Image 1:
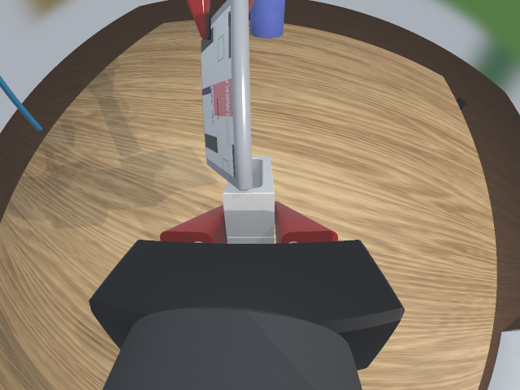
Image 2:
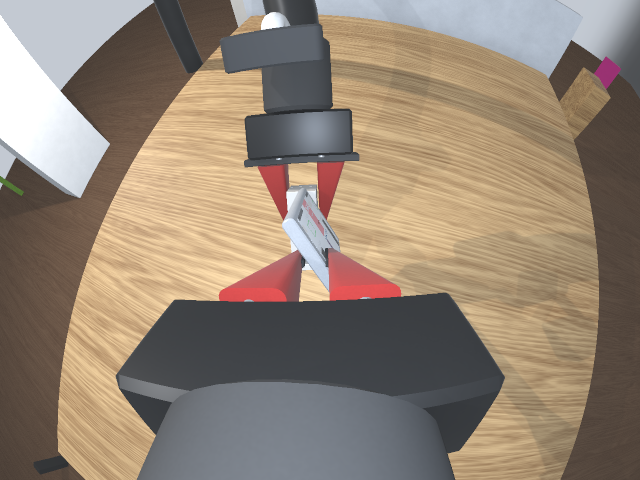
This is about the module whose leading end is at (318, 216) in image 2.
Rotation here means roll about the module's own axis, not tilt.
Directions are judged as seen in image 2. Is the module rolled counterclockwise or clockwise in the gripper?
Counterclockwise
